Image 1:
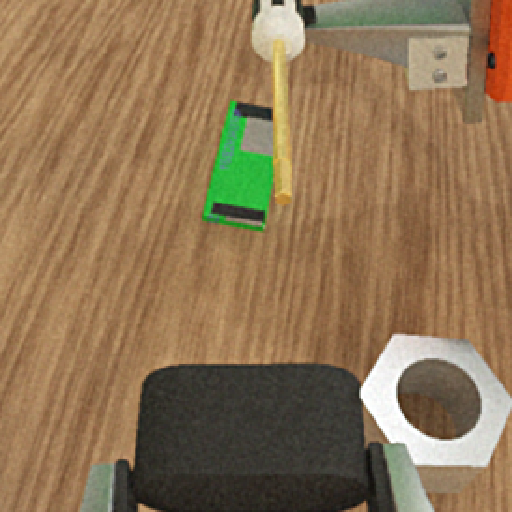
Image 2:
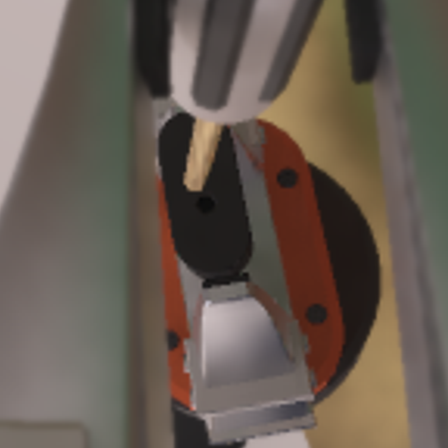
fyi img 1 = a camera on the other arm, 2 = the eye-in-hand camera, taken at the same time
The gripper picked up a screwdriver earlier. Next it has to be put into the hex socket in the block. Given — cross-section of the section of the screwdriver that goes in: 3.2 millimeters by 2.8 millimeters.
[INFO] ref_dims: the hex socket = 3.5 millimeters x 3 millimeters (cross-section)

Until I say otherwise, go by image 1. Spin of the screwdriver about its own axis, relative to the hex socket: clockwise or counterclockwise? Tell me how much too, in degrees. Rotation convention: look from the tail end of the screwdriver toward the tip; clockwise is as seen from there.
Unclear from this view: somewhere between 29° clockwise and 7° counterclockwise. A closer look or another angle would help.
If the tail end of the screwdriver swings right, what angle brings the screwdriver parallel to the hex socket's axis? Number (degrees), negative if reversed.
0
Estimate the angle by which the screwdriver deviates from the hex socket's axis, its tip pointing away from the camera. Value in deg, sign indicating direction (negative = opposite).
-7
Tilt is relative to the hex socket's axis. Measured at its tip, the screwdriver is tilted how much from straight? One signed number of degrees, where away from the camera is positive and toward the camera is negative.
-7°
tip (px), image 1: (283, 199)
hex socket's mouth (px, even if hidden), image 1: (269, 389)
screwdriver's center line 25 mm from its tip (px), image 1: (280, 122)
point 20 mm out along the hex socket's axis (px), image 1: (269, 277)
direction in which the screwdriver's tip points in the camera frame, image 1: [-0.01, 0.72, -0.70]
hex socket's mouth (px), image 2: (206, 203)
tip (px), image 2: (194, 181)
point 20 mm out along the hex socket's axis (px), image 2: (199, 185)
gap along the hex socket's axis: 37.2 mm
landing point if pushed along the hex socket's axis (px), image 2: (209, 216)
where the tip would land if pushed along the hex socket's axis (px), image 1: (287, 389)
